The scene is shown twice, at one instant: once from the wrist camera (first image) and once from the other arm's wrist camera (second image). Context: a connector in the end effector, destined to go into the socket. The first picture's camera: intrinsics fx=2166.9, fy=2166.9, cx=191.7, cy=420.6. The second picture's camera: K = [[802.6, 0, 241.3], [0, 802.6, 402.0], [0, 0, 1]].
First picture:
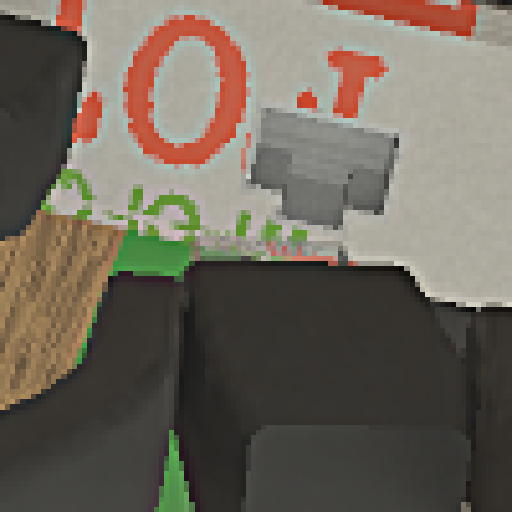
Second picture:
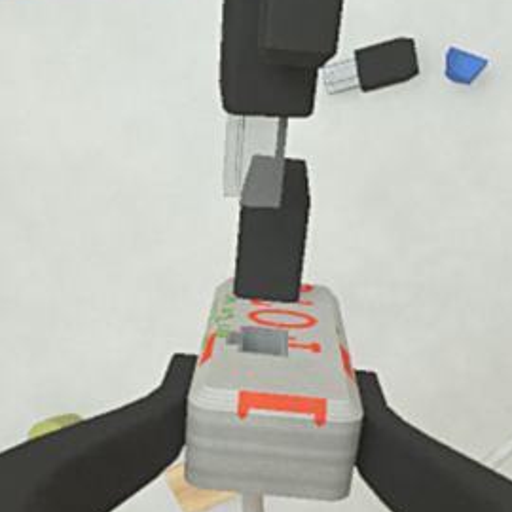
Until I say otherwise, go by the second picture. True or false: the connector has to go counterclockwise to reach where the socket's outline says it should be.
False.
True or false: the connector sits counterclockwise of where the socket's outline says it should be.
True.
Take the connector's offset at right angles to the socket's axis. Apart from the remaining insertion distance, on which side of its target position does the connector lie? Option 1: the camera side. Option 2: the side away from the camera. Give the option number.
2
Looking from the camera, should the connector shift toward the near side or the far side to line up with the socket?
Near side
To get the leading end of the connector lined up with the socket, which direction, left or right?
right
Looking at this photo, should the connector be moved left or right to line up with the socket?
It should be moved right.
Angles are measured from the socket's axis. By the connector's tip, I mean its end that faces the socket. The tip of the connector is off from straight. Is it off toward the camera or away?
away
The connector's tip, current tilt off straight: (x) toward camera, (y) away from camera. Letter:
y
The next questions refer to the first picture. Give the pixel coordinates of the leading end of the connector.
(263, 276)
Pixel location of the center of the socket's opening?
(323, 161)
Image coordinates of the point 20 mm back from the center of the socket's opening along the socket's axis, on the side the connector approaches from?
(312, 224)
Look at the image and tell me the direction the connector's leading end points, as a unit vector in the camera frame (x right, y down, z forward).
[-0.11, -0.40, 0.91]
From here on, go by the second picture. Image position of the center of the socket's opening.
(263, 340)
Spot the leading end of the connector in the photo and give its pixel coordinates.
(256, 192)
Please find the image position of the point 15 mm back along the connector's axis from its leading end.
(264, 100)
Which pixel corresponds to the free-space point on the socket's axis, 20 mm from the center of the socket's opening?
(275, 227)
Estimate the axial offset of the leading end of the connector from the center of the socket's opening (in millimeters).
25
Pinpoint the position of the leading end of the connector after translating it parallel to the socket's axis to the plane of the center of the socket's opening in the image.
(243, 333)
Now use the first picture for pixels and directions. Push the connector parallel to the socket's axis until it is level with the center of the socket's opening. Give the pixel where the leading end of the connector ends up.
(283, 193)
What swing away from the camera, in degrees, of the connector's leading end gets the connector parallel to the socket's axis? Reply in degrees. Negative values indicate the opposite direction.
0
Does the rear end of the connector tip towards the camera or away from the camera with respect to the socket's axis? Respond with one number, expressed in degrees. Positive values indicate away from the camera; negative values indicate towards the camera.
0
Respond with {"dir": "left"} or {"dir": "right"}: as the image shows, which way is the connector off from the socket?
{"dir": "left"}
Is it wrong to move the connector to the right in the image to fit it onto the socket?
No
